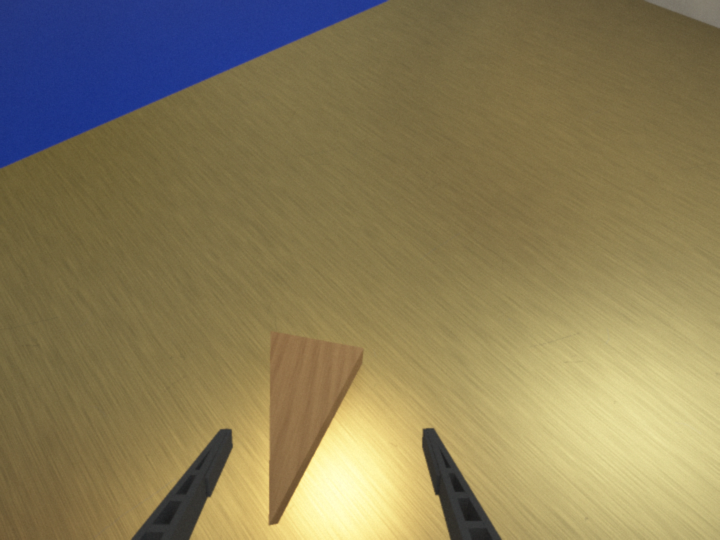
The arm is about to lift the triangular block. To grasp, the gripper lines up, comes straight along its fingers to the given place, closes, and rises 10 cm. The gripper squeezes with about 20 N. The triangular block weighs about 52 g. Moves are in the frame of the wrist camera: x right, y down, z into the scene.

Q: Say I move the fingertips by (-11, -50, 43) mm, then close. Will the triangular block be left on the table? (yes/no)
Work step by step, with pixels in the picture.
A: Open fingertips: (238, 323) and (392, 323)
Their height above the table: 45 mm
Way in: clear.
Between the pads: nothing. They close 17 mm to the side of it.
Answer: yes

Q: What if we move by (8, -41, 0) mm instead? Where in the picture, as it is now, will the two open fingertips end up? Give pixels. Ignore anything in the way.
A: (248, 353) and (438, 354)

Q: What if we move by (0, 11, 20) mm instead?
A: (244, 442) and (416, 441)

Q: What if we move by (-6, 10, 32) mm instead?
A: (241, 430) and (403, 429)

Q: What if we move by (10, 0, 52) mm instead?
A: (276, 401) and (424, 400)
